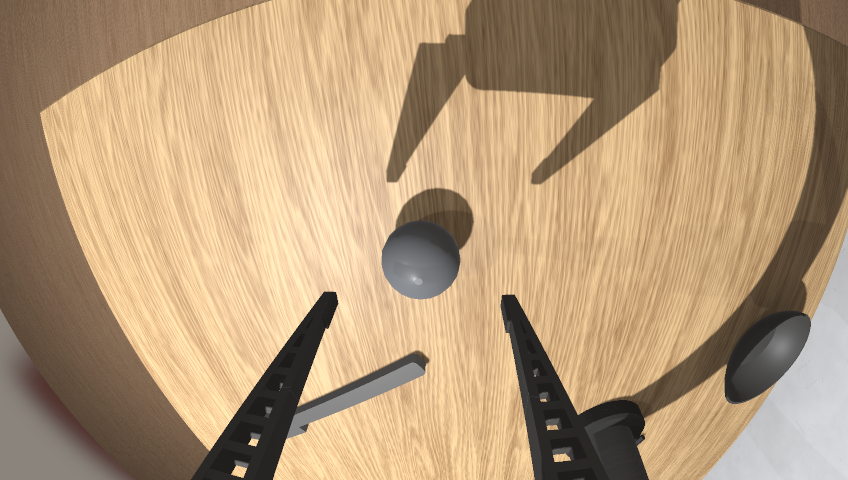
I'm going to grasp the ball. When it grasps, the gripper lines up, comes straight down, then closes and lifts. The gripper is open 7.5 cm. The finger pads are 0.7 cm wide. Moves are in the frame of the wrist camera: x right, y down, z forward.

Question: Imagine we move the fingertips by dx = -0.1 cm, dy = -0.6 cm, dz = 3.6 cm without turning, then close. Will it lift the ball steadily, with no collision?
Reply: No.

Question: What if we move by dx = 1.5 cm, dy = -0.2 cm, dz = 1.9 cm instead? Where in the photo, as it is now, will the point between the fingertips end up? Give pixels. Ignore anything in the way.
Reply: [449, 289]
